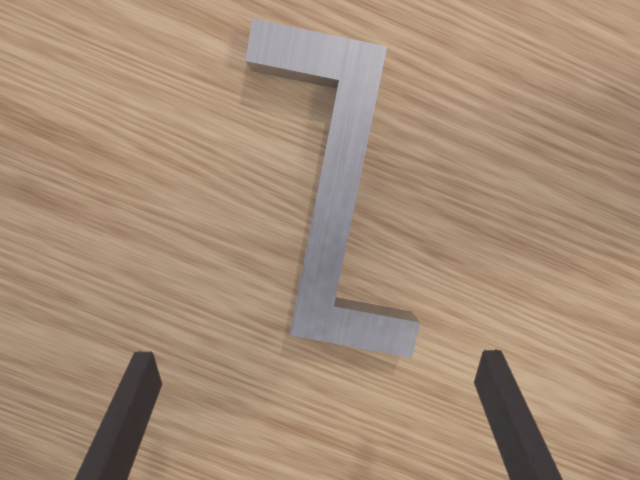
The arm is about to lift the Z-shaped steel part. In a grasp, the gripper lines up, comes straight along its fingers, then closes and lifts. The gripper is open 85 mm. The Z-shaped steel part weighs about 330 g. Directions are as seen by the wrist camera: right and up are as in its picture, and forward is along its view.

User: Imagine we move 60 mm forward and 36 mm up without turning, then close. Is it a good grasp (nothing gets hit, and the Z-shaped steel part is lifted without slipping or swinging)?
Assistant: Yes
